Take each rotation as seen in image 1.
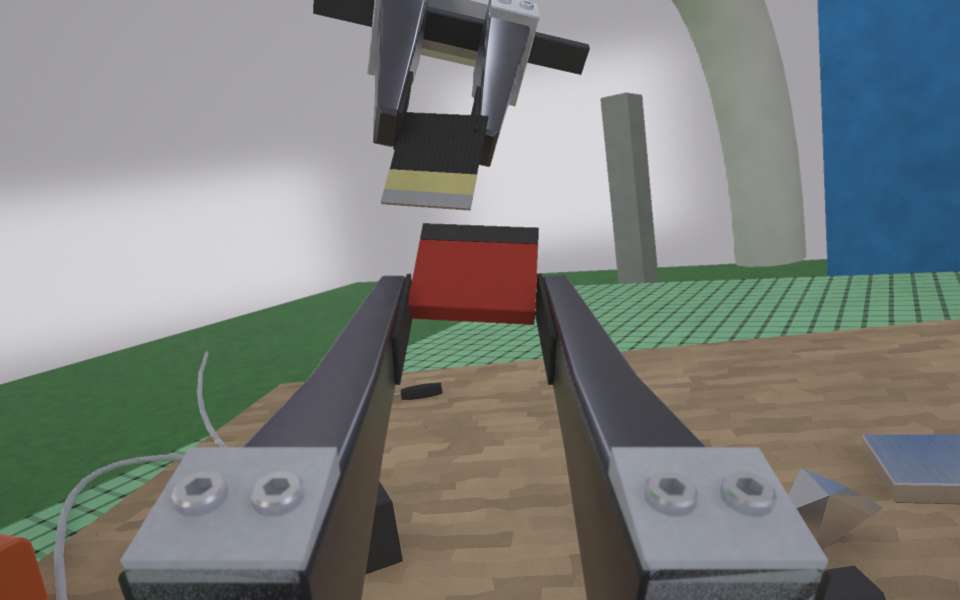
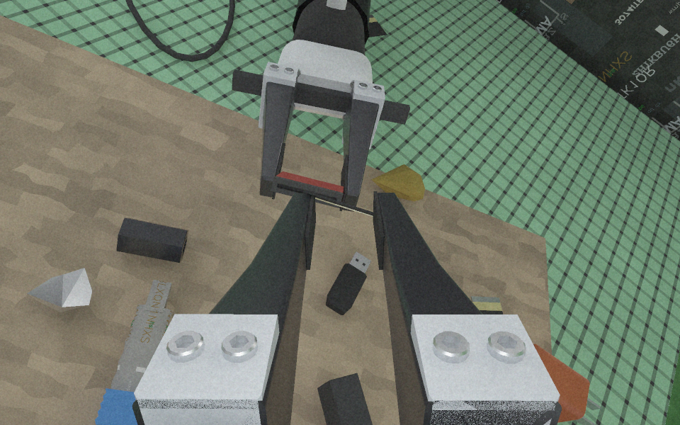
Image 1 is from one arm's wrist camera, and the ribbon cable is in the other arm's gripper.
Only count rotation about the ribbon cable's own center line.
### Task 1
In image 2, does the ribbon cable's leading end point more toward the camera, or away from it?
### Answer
away

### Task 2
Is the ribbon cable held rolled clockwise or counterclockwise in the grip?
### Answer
counterclockwise

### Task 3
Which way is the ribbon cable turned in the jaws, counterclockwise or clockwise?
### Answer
counterclockwise
